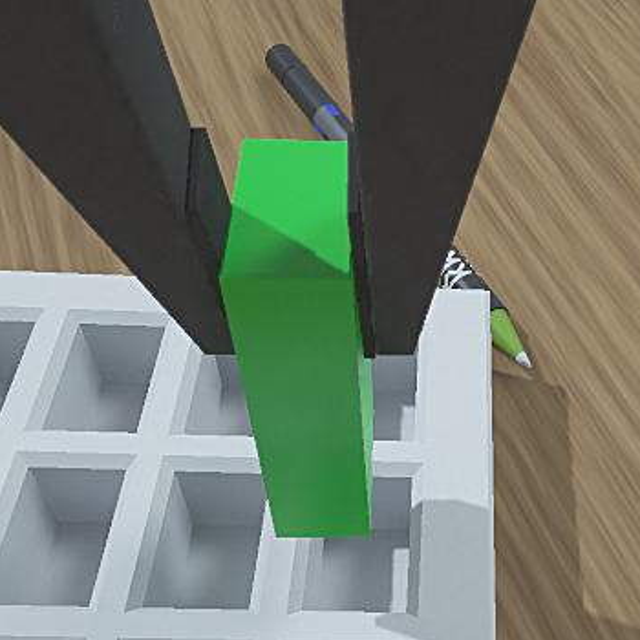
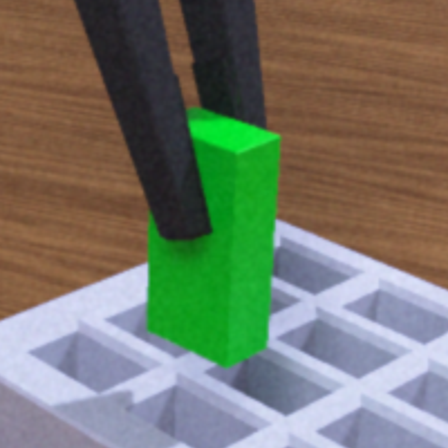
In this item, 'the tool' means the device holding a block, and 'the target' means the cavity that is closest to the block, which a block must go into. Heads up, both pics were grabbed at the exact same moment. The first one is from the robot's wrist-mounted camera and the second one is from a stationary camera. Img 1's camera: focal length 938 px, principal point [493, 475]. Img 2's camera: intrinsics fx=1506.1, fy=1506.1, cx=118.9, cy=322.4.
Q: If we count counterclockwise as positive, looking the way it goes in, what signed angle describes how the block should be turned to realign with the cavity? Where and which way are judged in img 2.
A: -2°
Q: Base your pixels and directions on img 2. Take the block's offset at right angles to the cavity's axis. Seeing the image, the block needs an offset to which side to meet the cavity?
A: The left
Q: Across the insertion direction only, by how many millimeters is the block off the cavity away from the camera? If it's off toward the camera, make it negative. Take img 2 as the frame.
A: +3 mm
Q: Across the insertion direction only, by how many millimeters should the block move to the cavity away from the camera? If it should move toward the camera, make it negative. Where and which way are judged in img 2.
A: -3 mm
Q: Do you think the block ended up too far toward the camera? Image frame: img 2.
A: No
